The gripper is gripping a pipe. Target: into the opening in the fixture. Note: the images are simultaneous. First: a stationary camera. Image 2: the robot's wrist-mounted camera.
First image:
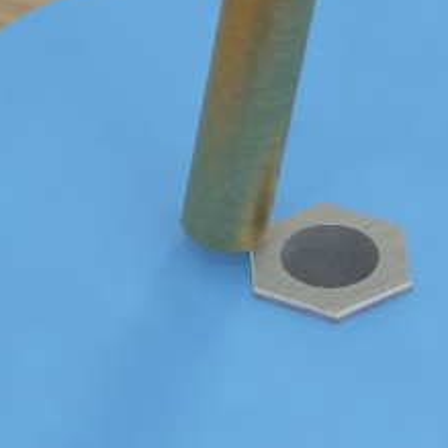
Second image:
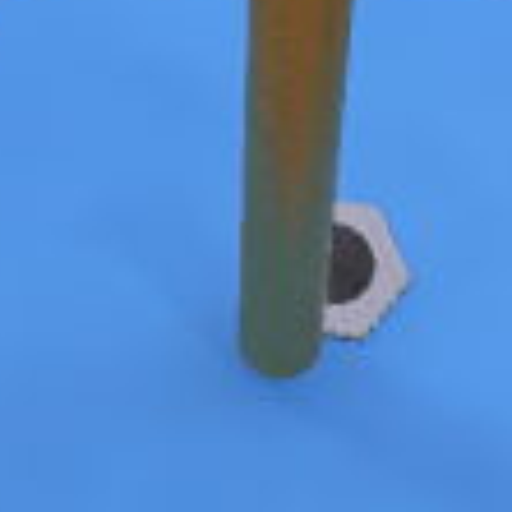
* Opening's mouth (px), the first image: (329, 256)
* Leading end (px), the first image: (224, 224)
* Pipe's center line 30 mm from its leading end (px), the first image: (265, 16)
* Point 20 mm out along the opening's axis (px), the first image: (331, 120)
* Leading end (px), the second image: (280, 340)
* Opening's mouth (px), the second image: (330, 262)
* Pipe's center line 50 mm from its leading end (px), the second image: (297, 58)
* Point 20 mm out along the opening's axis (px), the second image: (338, 185)
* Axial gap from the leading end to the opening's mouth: 1.6 mm
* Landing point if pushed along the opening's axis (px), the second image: (279, 345)
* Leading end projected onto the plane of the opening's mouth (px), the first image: (224, 235)

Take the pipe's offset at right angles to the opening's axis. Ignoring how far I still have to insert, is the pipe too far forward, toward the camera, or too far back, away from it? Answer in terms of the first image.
It's too far back.

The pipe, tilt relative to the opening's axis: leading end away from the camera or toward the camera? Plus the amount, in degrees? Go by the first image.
Toward, 1°

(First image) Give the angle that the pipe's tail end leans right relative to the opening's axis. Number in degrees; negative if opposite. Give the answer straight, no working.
+9

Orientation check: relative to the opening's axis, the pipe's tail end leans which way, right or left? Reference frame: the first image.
Right

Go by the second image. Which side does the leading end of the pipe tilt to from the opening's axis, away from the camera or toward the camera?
Toward

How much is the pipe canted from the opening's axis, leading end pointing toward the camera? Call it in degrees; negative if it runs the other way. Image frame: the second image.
+9
